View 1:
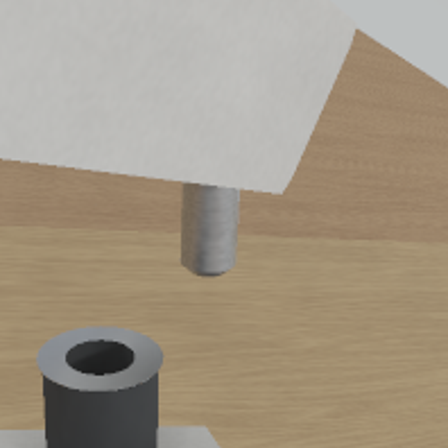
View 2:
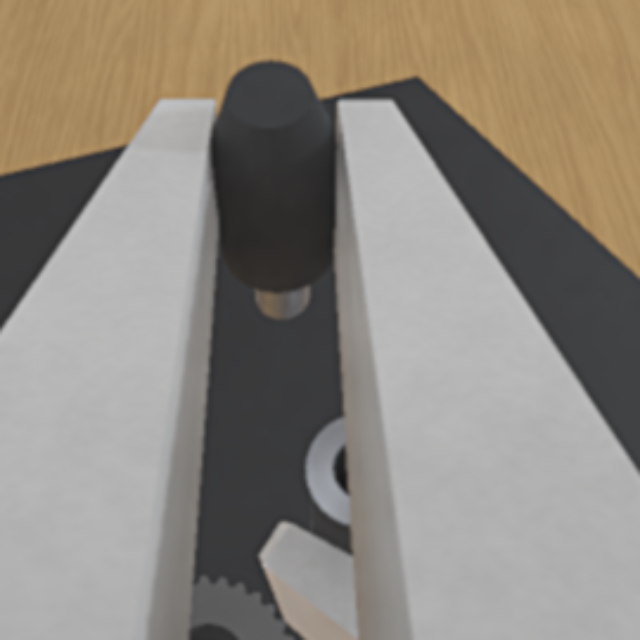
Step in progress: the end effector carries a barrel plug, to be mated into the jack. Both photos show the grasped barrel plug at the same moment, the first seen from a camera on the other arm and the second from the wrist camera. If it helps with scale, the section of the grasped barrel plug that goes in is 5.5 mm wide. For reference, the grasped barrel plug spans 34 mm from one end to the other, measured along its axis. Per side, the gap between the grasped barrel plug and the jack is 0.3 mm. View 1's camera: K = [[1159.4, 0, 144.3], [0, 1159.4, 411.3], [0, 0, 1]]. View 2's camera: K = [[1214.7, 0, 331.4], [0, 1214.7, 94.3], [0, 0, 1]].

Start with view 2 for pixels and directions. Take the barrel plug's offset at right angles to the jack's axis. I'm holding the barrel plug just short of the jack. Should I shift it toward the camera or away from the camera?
I should shift it toward the camera.

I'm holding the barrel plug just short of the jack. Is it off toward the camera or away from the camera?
It's off away from the camera.

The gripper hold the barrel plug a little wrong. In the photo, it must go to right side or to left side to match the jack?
Right side

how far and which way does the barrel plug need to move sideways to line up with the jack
8.3 mm right

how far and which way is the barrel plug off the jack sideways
8.3 mm left
